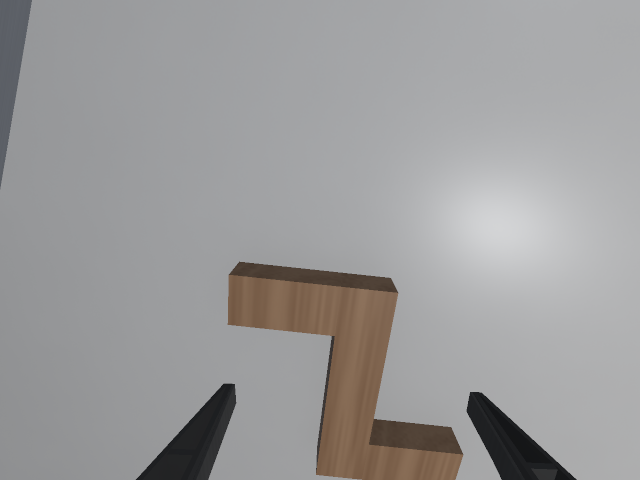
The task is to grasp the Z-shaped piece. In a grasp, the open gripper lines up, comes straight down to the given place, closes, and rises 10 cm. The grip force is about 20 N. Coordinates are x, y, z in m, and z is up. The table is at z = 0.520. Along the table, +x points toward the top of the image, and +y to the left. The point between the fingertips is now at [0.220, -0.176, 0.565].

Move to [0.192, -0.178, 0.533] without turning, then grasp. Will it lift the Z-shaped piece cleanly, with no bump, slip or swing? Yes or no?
Yes

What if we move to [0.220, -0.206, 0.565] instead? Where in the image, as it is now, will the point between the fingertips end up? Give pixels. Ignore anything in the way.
[437, 399]

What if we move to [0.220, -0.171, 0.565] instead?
[338, 397]

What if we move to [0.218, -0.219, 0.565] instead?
[473, 404]

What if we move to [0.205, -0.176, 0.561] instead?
[349, 423]

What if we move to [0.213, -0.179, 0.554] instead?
[355, 390]

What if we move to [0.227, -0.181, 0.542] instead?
[360, 342]

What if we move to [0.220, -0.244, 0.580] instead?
[583, 443]
